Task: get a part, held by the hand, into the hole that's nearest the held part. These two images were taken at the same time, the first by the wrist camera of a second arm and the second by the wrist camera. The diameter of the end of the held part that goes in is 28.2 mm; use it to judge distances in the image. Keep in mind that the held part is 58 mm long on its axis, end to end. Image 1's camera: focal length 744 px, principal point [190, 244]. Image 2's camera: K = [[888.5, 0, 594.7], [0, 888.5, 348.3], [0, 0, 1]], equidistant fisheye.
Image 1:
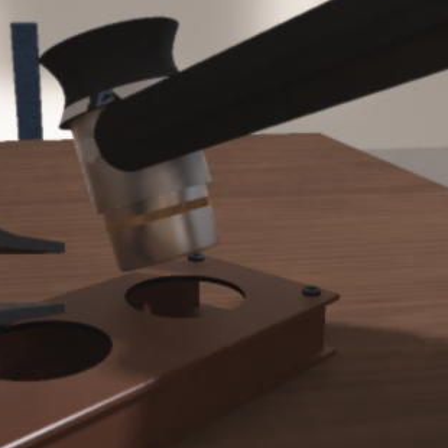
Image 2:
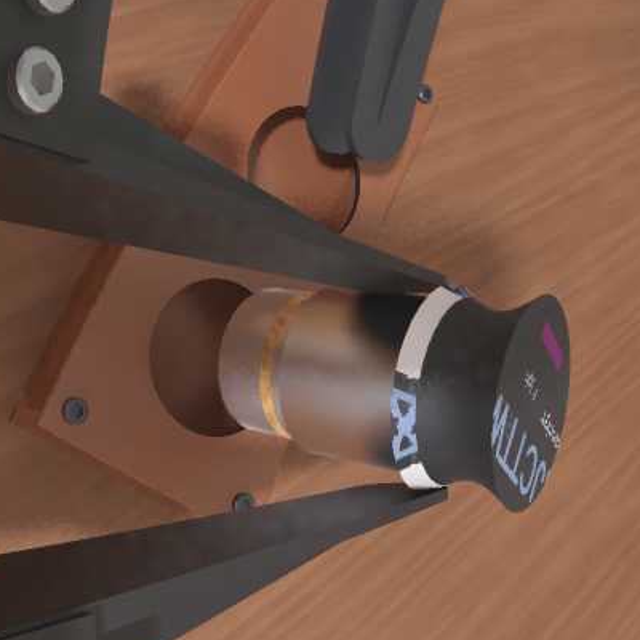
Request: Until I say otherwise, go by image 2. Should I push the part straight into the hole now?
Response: No. Tilt the part's rear end 10 degrees up in the image and 19 degrees toward the camera, pivoting on its tip. Shift the part 4 mm toward the camera. Then slide it straight in.
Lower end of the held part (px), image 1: [170, 257]
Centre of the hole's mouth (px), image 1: [185, 294]
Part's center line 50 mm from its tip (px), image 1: [118, 74]
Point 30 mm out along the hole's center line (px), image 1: [185, 184]
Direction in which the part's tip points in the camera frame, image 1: [0.27, 0.96, 0.05]
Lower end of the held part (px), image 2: [260, 358]
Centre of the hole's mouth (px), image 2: [218, 357]
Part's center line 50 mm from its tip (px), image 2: [491, 397]
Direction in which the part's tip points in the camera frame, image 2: [-0.96, -0.13, 0.26]
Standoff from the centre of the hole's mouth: 10 mm
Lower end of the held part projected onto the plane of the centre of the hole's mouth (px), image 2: [234, 359]
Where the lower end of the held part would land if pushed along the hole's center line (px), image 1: [170, 292]
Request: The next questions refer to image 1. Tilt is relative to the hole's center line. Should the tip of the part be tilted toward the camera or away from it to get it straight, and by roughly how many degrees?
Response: Away from the camera, 14°
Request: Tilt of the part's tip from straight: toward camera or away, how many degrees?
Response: Toward, 14°
